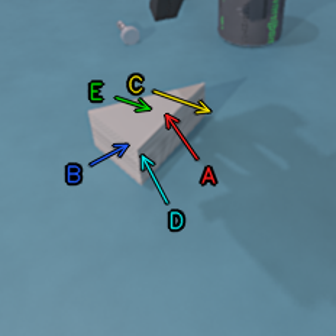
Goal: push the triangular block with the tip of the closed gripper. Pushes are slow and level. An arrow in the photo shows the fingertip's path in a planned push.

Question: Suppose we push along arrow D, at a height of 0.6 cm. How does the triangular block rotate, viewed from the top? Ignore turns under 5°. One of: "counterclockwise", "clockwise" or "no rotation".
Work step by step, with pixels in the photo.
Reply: The push goes from (167, 202) to (142, 156).
In the photo, it goes mostly up.
The center of mass is at (147, 129). Projected to the push's height, it's at (148, 140).
The push's line passes left of the center of mass.
Pushing up, left of the center of mass, turns it clockwise.
Answer: clockwise
